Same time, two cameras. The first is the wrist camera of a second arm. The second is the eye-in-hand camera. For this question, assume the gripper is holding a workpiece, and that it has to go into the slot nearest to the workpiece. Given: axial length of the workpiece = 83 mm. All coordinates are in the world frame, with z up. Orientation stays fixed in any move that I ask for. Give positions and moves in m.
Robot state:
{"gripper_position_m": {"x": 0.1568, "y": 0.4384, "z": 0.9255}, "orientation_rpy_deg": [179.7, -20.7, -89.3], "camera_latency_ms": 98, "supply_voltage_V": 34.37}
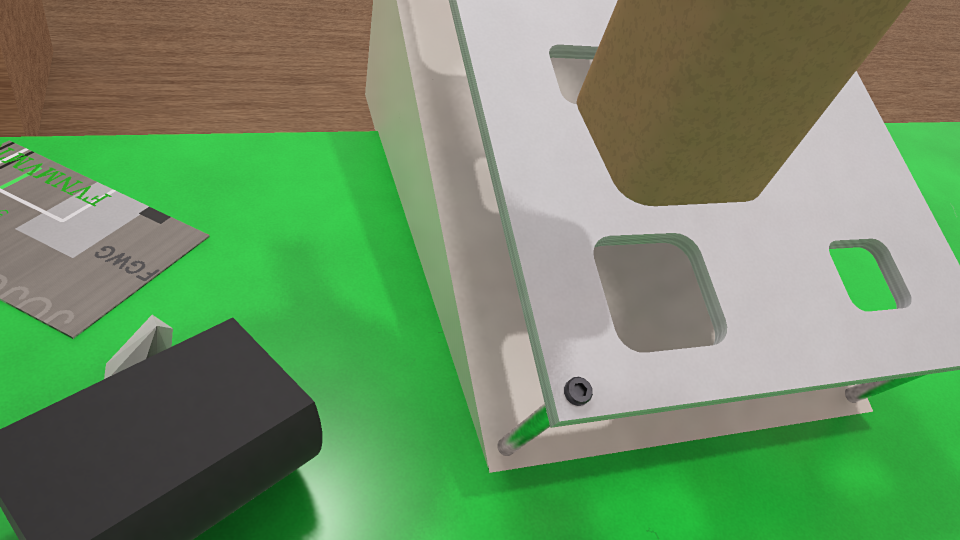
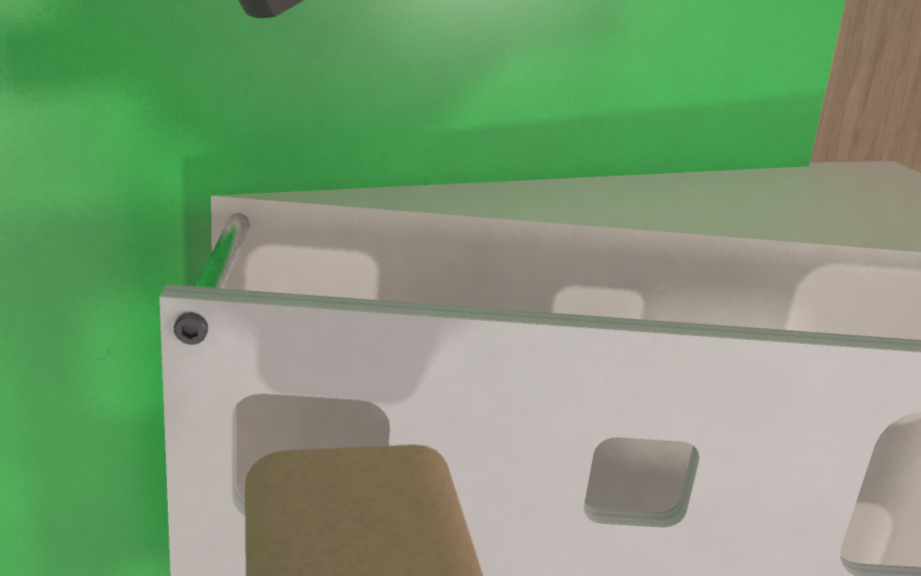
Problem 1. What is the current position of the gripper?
{"x": 0.1568, "y": 0.4384, "z": 0.9255}
